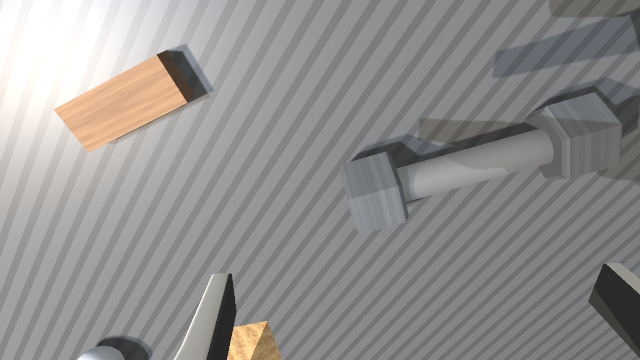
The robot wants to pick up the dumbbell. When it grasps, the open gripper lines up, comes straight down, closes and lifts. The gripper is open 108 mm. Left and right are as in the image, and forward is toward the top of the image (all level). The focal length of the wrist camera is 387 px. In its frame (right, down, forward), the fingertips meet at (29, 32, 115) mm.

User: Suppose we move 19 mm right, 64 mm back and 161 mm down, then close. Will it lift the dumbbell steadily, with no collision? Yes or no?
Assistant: No

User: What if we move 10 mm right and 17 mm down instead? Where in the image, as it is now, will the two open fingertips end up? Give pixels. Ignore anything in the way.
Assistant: (272, 256) and (590, 248)

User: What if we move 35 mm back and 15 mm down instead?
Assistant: (250, 336) and (538, 327)
